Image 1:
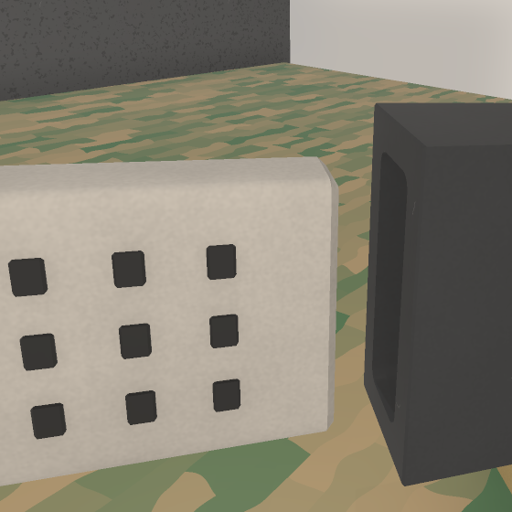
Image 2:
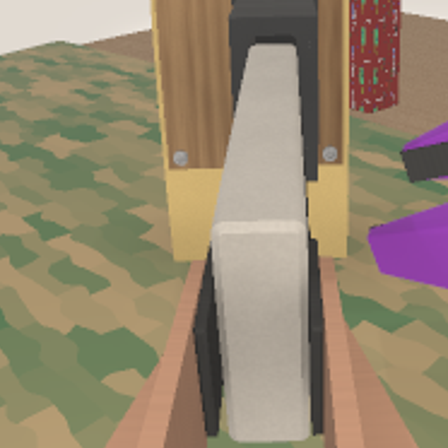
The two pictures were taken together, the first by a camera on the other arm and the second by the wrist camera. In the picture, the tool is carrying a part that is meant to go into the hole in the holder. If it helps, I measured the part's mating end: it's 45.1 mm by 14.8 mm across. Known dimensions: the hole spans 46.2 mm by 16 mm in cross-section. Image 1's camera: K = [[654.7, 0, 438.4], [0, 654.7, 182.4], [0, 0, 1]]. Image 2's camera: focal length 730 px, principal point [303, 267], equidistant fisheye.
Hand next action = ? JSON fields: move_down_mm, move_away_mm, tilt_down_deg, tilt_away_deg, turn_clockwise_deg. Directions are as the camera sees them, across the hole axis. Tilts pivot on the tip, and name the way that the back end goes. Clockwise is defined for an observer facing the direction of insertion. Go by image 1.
{"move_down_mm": 0.0, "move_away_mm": 0.0, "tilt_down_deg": 0, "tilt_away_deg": 0, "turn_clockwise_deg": 0}
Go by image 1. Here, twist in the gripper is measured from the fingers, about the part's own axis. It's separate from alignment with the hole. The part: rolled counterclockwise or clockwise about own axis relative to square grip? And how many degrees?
0°
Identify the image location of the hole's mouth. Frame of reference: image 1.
[387, 289]
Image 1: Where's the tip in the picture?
[329, 294]
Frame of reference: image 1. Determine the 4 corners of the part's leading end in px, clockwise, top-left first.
[324, 163], [338, 187], [333, 423], [321, 381]
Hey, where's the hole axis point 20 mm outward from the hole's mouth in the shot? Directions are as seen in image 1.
[268, 301]
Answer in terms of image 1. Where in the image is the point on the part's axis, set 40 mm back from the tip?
[57, 322]
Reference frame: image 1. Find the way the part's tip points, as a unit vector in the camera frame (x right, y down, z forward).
[0.94, -0.04, 0.33]
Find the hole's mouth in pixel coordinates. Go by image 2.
[274, 102]
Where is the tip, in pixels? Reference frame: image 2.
[274, 111]
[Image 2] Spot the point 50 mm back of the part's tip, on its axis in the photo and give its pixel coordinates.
[271, 169]
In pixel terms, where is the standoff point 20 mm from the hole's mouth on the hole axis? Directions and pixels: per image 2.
[274, 121]
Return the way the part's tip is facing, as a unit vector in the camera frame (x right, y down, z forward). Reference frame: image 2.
[-0.02, -0.49, 0.87]
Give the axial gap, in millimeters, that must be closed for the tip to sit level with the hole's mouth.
10 mm
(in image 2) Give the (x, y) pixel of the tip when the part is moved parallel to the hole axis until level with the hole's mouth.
[274, 102]
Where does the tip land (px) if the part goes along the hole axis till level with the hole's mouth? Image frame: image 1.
[387, 289]
